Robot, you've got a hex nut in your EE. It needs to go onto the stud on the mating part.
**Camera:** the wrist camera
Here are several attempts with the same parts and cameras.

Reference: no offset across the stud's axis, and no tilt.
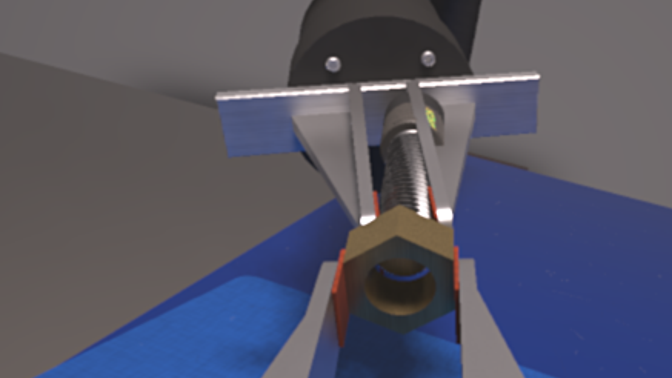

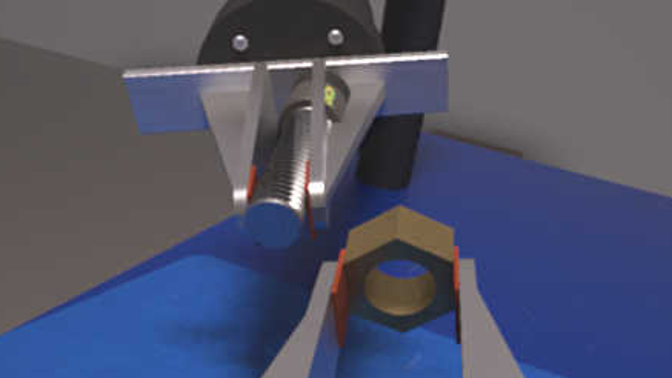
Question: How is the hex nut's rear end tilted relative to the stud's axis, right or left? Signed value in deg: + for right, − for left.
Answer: 0
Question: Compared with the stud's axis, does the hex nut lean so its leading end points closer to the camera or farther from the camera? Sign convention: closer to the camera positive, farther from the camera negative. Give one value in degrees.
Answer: 2
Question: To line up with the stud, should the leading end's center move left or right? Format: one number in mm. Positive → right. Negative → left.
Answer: -33.9
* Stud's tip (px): (272, 225)
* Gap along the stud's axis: 9.8 mm
